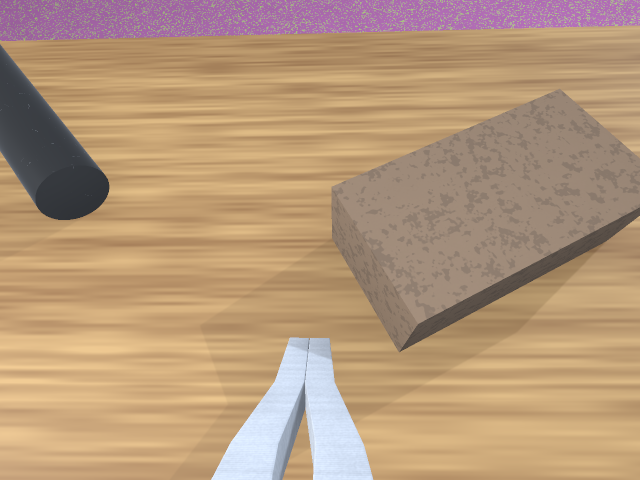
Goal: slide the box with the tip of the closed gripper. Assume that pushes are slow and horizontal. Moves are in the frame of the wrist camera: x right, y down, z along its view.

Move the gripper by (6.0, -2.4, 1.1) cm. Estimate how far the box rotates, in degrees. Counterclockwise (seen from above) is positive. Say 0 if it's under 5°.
12

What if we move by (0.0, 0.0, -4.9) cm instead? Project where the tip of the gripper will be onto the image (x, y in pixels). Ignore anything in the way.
(305, 398)
